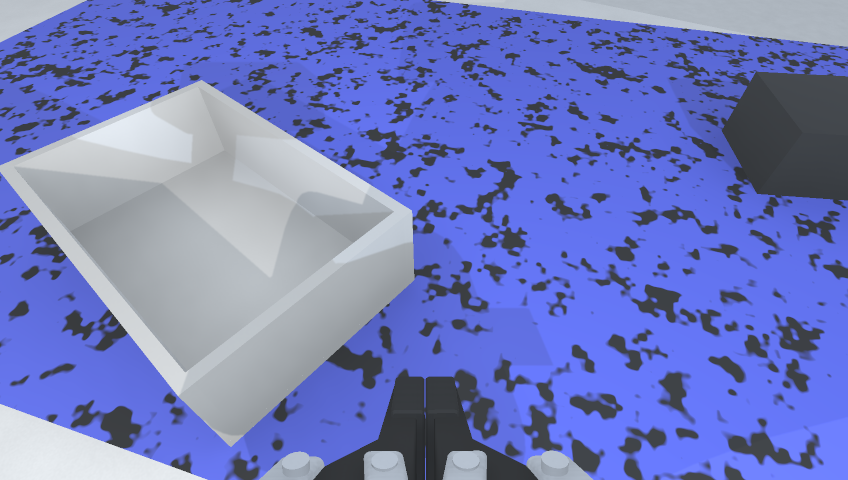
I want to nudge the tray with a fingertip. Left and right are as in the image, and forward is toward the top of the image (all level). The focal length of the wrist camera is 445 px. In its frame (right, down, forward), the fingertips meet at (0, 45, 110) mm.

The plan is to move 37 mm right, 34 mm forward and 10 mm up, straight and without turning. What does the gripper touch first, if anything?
Nothing

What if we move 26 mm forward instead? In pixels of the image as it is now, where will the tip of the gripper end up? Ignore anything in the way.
(425, 329)

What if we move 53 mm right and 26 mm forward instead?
(608, 326)

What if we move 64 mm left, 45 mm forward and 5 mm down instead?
(228, 285)

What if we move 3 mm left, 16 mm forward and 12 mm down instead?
(413, 377)
